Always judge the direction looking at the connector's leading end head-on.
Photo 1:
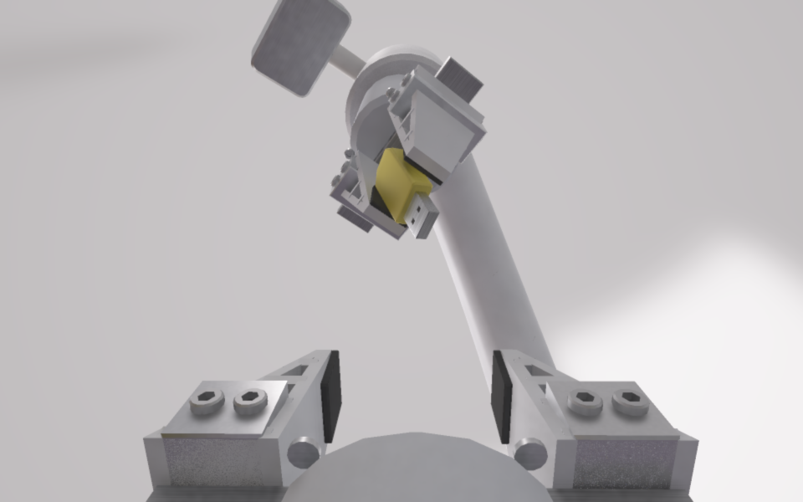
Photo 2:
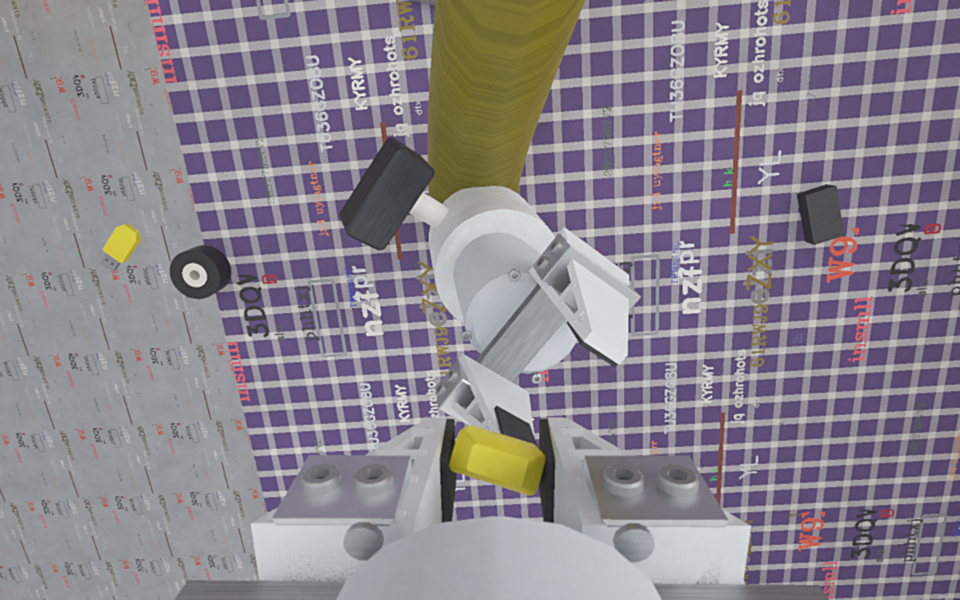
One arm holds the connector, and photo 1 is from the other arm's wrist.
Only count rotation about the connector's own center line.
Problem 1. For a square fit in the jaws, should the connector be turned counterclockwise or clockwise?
clockwise
